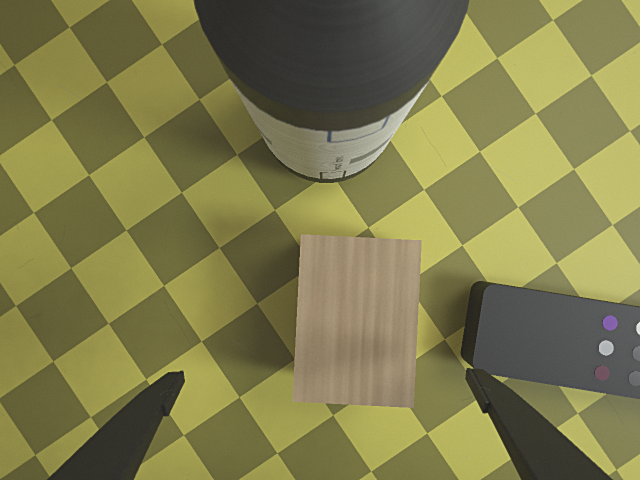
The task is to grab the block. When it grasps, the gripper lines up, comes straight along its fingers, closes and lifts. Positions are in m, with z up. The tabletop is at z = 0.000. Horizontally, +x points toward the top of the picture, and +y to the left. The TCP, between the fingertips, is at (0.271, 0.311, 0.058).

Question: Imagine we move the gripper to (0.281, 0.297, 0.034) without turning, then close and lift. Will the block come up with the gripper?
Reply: Yes
